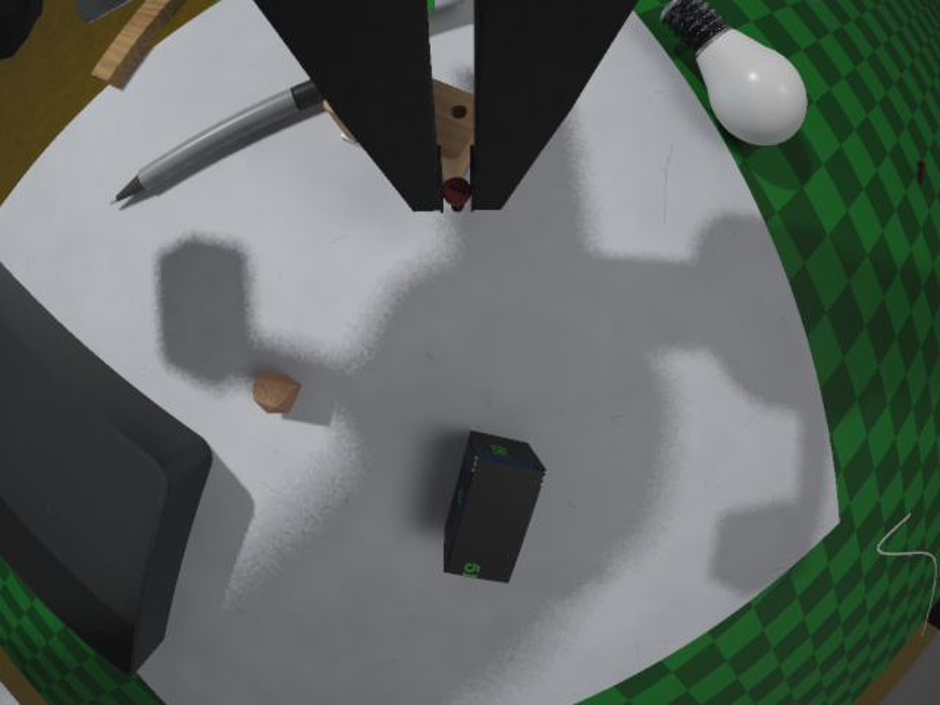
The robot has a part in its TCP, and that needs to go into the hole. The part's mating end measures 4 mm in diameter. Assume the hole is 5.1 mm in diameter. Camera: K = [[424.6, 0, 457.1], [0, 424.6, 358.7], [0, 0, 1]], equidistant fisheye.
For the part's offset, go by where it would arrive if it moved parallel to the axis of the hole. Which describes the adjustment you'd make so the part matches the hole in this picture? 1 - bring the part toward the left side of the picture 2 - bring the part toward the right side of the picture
2
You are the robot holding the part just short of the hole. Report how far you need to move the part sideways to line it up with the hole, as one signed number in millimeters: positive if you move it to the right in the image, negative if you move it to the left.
+1 mm
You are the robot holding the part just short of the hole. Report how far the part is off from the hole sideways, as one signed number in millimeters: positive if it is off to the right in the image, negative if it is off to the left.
-1 mm
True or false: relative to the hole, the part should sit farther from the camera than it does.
True
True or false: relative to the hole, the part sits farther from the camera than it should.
False
